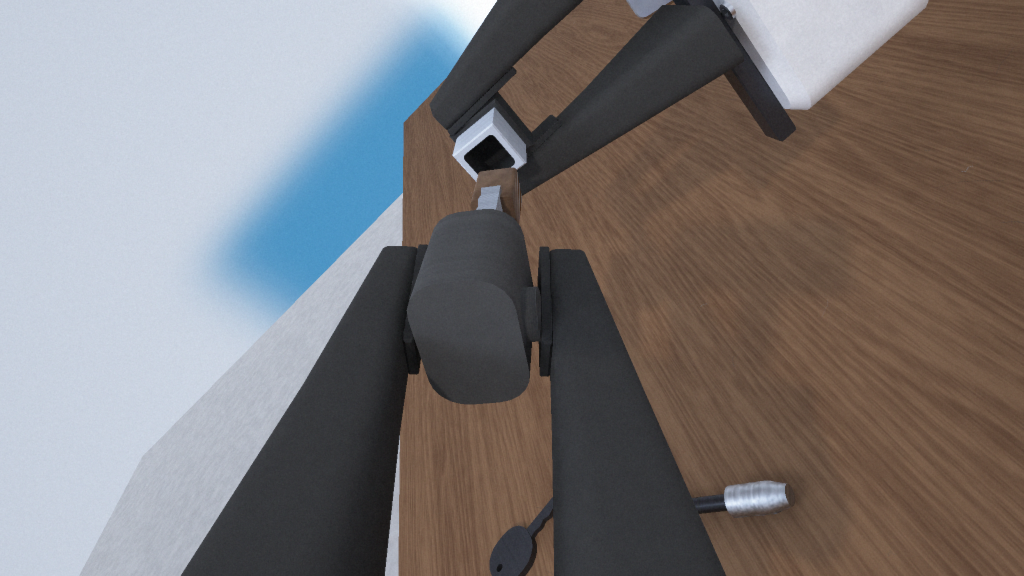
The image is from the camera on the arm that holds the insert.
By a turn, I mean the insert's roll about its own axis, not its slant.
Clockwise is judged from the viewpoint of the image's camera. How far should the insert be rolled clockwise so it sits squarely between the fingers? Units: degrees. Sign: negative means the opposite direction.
+11

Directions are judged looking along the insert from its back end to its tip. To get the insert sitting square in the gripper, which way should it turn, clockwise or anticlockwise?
clockwise

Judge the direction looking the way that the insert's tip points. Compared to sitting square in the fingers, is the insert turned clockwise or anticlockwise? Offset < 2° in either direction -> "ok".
anticlockwise

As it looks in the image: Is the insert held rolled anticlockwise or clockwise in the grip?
anticlockwise
